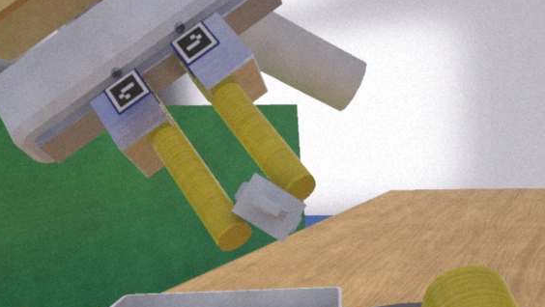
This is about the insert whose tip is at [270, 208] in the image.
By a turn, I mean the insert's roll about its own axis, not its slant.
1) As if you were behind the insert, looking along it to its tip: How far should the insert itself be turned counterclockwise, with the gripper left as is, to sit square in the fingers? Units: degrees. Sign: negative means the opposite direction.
23
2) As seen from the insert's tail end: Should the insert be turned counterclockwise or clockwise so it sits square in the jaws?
counterclockwise
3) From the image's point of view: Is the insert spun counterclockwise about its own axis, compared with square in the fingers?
yes
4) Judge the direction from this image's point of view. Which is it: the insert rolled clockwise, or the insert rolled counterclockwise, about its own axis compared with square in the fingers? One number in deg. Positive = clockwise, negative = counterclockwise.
-23
